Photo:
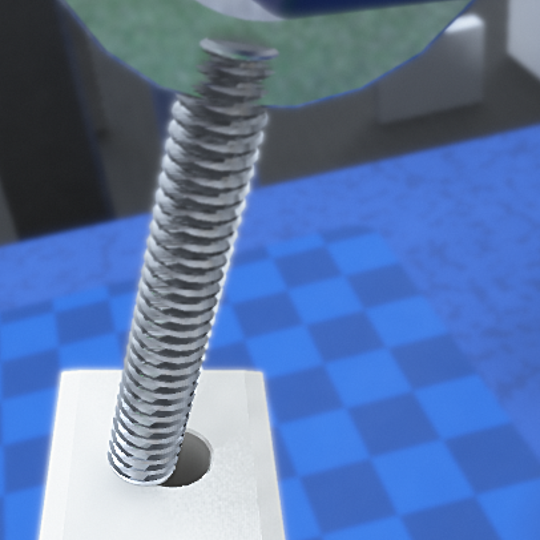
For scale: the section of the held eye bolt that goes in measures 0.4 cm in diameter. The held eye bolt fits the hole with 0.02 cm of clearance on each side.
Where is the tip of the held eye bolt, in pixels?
[141, 459]

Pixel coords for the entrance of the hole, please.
[172, 455]

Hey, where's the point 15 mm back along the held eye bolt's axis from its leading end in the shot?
[189, 248]

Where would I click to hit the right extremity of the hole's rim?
[211, 455]

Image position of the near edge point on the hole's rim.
[173, 485]

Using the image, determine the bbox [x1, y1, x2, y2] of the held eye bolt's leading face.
[107, 432, 175, 488]

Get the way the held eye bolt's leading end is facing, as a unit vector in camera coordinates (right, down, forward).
[-0.16, 0.78, 0.61]

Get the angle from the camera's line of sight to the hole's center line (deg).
43

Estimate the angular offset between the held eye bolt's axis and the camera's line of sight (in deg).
40

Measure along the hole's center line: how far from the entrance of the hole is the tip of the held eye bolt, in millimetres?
0.8 mm

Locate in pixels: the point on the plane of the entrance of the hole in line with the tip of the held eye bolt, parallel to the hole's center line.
[141, 470]

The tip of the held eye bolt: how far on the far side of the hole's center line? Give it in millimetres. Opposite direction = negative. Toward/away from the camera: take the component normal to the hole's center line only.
-1.1

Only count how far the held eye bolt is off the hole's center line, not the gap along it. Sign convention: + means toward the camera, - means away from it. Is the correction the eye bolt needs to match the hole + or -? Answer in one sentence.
The correction is -.

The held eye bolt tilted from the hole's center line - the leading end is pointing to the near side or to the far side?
far side

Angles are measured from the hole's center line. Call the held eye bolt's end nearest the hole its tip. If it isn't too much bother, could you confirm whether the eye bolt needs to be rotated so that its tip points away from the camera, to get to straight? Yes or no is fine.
No

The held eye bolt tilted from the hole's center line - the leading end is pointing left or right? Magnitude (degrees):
9 deg left

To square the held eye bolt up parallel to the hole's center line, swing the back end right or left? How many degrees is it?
9 deg left

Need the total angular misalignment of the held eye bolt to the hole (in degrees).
10
